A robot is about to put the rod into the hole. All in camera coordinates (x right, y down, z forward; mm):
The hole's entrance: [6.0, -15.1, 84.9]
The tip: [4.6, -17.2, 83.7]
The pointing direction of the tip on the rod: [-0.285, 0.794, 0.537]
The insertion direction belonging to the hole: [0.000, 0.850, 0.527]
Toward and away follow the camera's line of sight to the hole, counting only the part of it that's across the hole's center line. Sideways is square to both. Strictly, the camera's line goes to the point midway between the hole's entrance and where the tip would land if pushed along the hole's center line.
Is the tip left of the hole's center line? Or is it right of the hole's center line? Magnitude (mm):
Left, 1.4 mm
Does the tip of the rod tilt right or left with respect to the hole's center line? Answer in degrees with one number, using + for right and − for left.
-17
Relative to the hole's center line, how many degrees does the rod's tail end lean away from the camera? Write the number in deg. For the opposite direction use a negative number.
-1
